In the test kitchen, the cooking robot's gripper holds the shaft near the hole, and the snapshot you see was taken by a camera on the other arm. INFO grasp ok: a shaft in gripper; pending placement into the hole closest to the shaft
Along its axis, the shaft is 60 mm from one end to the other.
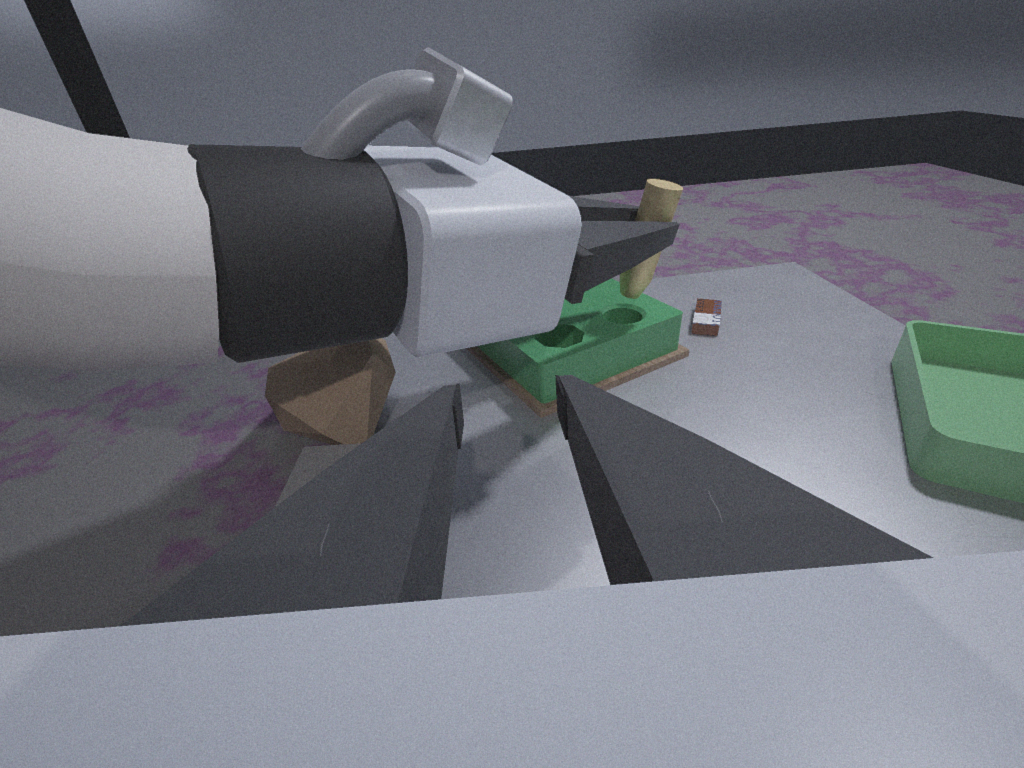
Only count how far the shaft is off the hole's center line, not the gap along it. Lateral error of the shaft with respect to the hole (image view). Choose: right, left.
Right
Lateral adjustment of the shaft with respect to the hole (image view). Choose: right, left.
Left
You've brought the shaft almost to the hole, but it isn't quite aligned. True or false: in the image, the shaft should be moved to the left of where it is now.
True
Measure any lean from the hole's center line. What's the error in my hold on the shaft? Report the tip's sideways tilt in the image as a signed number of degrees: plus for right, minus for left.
-13°
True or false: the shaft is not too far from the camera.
False
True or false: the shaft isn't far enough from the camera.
False
